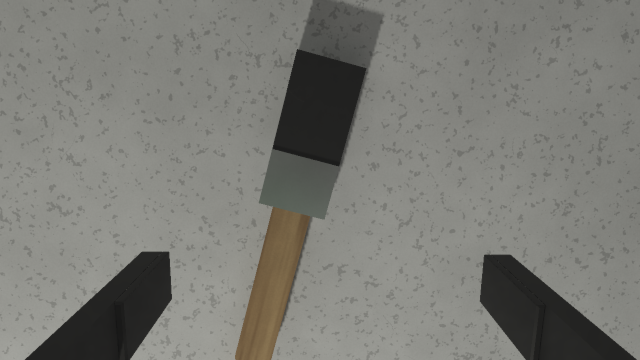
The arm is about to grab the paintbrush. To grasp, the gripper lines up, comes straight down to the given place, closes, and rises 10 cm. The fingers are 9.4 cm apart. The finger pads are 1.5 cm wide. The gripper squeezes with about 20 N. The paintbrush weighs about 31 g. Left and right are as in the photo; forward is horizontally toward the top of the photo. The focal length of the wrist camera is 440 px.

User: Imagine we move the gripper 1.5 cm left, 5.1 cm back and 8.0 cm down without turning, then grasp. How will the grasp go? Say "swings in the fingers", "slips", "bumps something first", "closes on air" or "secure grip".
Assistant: secure grip

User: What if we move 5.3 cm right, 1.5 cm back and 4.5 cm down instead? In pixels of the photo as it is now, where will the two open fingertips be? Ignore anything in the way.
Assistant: [337, 264] and [564, 266]

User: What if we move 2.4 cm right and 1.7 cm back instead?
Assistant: [253, 325] and [554, 328]

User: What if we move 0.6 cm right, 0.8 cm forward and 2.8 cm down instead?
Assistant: [211, 221] and [470, 224]

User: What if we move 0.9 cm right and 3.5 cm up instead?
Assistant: [161, 337] and [576, 340]
